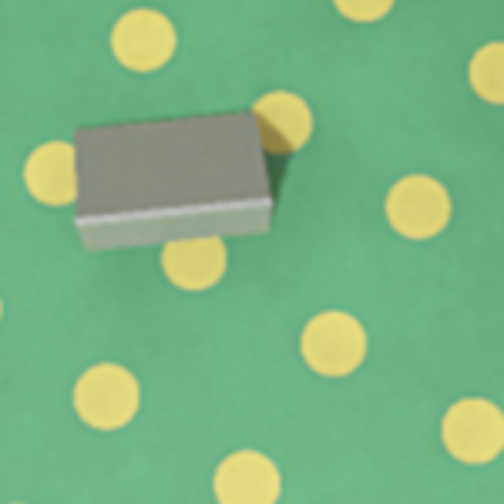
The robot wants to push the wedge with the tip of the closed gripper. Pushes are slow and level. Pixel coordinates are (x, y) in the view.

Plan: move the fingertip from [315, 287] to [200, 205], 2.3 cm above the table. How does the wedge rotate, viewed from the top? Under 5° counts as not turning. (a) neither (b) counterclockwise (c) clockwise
b
